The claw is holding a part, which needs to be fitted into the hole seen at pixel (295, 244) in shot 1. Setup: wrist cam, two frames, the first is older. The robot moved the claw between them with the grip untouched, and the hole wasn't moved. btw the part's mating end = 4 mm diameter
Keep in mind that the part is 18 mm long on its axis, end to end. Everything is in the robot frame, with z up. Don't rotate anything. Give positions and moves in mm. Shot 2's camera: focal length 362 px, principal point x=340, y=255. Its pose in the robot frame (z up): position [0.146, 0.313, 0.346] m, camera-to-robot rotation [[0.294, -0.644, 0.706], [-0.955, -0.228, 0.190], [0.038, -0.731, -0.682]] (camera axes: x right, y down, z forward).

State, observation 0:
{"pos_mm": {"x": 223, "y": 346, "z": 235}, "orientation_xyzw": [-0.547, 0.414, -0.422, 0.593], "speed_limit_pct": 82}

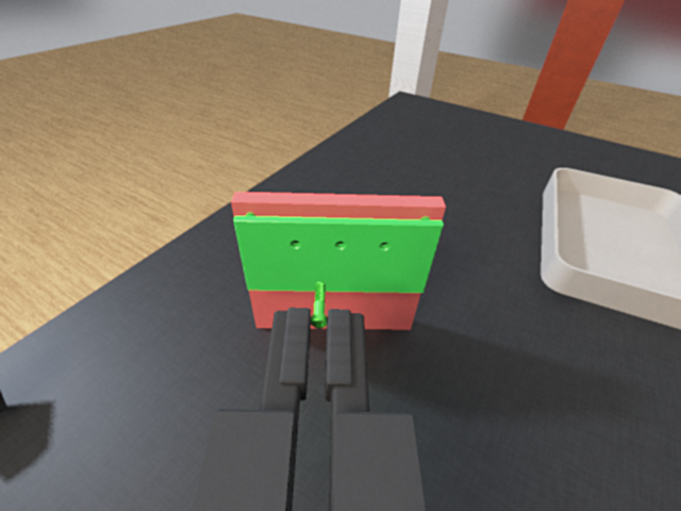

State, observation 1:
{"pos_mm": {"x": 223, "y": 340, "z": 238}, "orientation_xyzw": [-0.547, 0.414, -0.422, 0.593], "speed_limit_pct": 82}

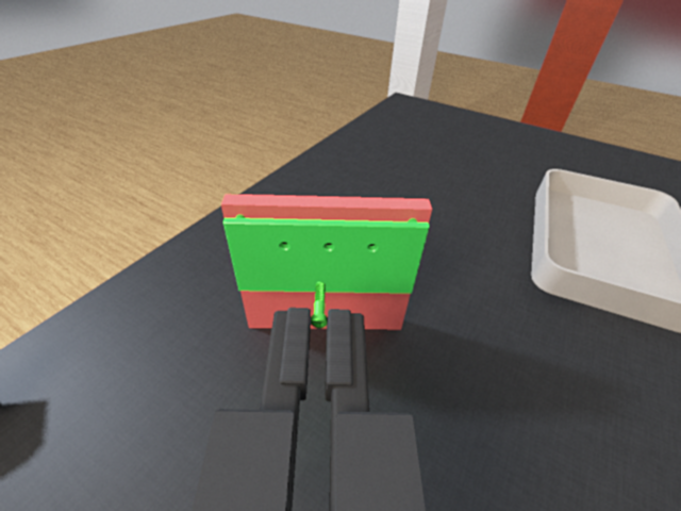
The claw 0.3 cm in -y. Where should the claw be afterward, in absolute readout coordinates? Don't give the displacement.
{"x": 223, "y": 337, "z": 238}
